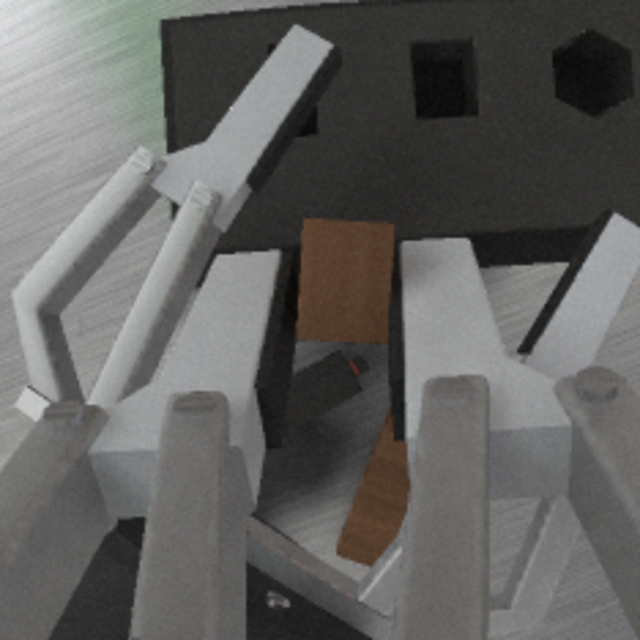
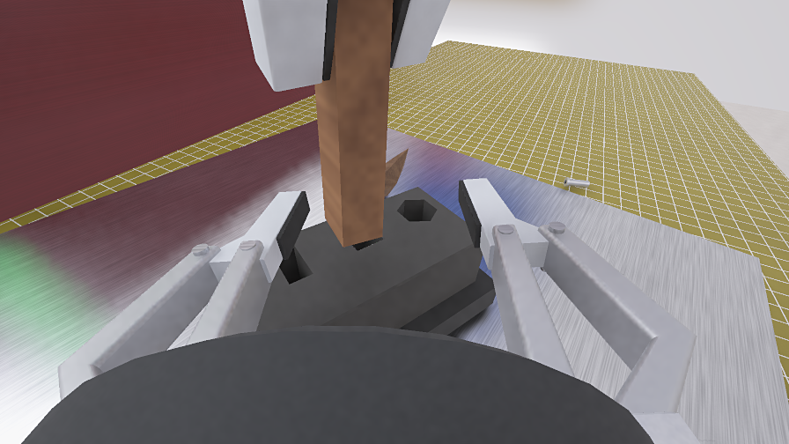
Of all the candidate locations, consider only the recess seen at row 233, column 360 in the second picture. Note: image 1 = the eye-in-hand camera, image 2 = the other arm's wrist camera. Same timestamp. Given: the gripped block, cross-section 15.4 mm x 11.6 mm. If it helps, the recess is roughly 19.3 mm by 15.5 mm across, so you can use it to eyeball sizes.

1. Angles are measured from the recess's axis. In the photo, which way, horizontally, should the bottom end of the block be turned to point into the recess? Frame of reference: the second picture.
Right

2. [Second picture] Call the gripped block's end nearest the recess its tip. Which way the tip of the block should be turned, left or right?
It should be turned to the right.

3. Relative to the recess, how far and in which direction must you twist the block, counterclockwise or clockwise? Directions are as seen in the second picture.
Twist it 8° counterclockwise.

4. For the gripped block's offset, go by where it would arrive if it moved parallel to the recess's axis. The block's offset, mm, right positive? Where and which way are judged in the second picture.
-2.9 mm

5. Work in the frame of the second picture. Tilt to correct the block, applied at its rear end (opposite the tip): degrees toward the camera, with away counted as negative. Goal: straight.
5°

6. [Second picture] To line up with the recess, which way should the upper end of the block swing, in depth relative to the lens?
Toward the lens

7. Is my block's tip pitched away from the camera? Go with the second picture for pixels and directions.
No.

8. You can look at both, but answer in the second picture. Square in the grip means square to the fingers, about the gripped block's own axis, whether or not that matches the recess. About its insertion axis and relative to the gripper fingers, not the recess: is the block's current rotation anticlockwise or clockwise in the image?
clockwise

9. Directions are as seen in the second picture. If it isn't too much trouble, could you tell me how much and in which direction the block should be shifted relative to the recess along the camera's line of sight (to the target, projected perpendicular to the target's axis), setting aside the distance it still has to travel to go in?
54.4 mm away from the camera
